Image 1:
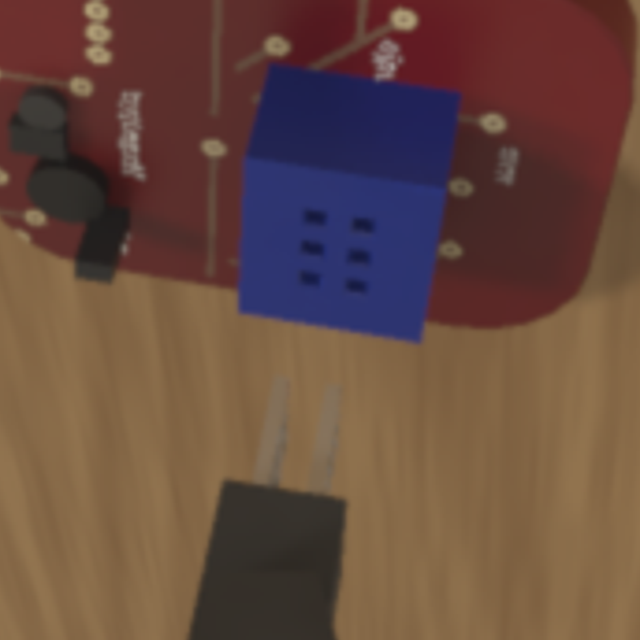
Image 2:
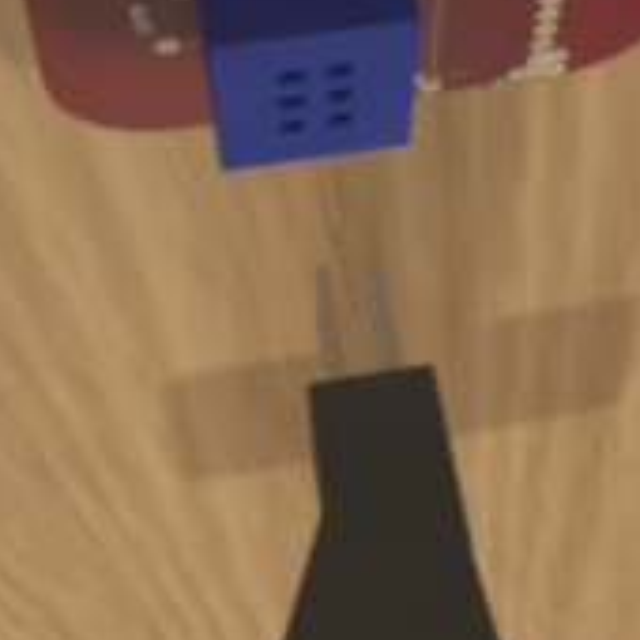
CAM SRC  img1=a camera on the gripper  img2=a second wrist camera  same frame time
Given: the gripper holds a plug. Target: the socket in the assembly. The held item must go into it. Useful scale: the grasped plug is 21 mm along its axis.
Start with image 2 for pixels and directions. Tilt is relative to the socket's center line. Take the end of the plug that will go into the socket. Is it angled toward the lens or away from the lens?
Away from the lens
